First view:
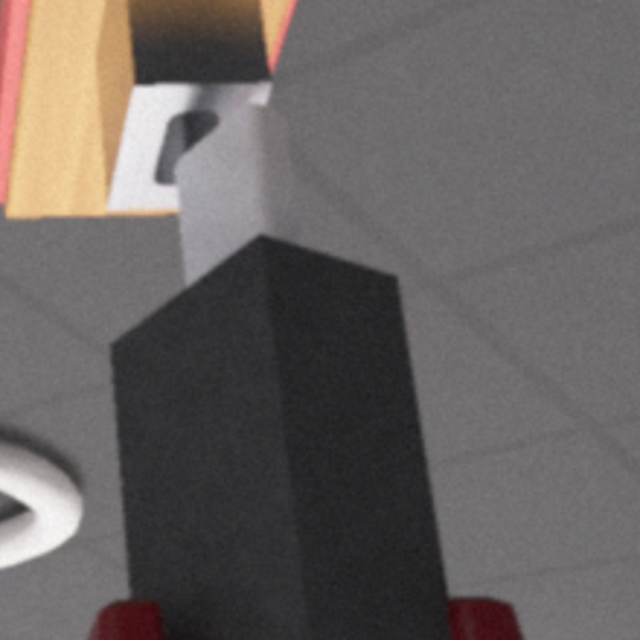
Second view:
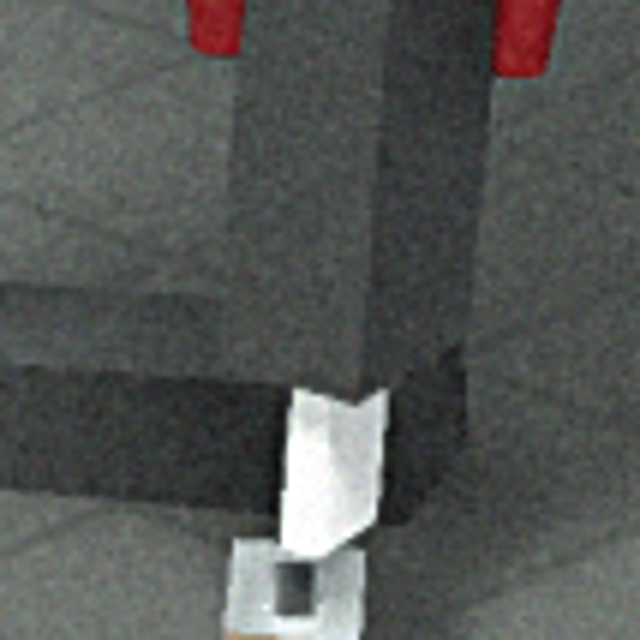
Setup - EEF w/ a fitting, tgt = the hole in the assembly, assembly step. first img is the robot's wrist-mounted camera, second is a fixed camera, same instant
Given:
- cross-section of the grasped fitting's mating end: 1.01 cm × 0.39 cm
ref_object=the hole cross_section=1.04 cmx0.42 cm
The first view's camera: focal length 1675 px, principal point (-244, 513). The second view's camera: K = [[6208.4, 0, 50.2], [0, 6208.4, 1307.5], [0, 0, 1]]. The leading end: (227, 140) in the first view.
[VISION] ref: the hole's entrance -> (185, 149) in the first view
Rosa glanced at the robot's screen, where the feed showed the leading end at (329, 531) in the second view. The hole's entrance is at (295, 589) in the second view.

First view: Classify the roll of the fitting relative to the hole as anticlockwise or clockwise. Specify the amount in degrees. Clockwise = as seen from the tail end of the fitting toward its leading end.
clockwise, 29°
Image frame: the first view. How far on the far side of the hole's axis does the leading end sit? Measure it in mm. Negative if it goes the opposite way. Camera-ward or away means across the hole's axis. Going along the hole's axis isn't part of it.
-4.4
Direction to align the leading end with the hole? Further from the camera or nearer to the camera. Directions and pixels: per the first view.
further
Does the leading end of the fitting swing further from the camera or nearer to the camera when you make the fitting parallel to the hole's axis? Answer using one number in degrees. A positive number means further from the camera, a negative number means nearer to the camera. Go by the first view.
0
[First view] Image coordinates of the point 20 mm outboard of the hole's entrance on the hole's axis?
(207, 361)
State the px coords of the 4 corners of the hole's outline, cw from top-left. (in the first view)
(169, 111), (222, 109), (199, 185), (149, 187)
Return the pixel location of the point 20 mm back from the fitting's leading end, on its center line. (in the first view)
(254, 362)
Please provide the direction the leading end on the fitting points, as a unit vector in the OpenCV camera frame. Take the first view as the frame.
[0.02, -0.92, 0.40]
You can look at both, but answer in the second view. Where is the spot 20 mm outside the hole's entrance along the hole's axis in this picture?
(313, 355)
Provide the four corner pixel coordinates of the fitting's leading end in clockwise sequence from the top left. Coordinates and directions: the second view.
(278, 545), (339, 505), (379, 518), (318, 558)
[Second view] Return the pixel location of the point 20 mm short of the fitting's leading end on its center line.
(347, 297)
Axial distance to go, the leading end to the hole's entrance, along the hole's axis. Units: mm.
2.9 mm
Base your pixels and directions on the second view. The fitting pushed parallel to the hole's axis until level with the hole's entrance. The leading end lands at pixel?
(326, 564)
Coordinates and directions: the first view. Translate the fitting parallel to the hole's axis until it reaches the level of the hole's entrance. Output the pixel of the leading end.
(224, 111)
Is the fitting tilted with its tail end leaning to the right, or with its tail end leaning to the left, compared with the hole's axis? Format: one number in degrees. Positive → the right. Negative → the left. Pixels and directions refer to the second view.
0
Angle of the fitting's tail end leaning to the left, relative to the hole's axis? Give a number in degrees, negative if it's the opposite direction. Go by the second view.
0
